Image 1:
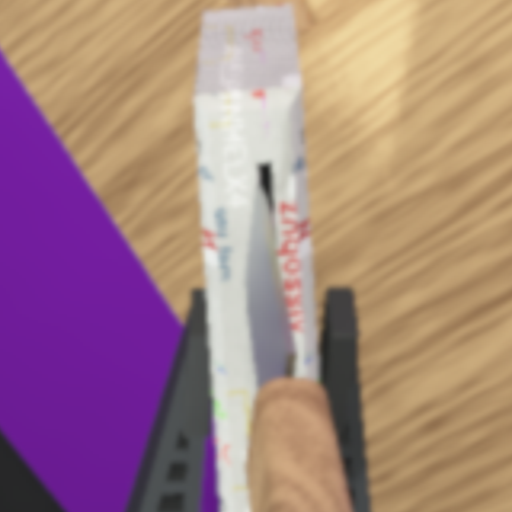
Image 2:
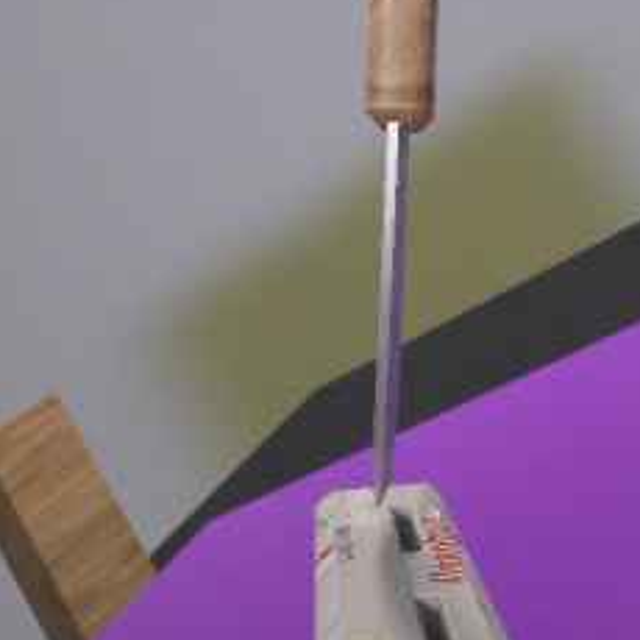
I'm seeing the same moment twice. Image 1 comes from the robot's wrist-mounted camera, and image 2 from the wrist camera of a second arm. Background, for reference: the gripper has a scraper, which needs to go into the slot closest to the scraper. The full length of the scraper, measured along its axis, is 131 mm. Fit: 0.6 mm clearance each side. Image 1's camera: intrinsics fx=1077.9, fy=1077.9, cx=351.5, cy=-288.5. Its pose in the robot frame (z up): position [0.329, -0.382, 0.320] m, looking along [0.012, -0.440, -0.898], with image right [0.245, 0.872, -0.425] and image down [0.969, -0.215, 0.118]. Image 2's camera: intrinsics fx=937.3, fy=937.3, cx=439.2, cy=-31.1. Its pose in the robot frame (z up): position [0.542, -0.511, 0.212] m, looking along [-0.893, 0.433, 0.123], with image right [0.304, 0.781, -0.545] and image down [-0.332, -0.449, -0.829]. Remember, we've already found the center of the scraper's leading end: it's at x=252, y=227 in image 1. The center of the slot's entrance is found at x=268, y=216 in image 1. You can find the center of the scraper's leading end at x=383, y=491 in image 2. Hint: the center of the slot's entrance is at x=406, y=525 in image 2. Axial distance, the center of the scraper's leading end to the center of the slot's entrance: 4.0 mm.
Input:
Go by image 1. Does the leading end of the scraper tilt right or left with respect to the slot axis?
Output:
Left

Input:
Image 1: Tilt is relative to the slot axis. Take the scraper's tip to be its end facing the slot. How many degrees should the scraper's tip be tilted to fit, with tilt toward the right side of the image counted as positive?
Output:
5°

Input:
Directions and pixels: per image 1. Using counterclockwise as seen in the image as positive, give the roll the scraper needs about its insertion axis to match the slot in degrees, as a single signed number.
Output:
10

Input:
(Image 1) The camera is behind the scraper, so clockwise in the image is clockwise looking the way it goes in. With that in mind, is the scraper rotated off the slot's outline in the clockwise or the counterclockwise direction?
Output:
It's rotated off in the clockwise direction.

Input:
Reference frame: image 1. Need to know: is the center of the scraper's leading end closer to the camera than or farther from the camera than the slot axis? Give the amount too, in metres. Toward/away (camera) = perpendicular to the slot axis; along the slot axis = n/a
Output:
Closer, 0.0006 m

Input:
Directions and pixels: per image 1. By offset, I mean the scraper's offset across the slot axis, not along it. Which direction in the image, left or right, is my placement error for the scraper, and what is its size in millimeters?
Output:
Left, 2.8 mm

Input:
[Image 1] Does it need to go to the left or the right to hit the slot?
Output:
right
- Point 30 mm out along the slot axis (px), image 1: x=272, y=327
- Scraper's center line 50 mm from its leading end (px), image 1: x=287, y=445
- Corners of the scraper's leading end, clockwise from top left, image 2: x=387, y=476, x=391, y=476, x=379, y=507, x=374, y=507
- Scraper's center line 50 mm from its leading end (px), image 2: x=400, y=101
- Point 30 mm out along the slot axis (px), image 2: x=397, y=277
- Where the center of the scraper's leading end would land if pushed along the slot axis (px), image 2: x=384, y=526
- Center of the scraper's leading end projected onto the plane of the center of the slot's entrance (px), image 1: x=252, y=214

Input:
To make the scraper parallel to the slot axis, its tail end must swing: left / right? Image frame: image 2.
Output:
Left

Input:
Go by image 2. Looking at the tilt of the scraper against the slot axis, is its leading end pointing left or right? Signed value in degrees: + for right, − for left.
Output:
-5

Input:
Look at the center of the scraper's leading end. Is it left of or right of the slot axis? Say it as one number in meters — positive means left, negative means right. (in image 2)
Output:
0.0028

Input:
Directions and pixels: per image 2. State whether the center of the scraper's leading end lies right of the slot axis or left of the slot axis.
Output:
Left
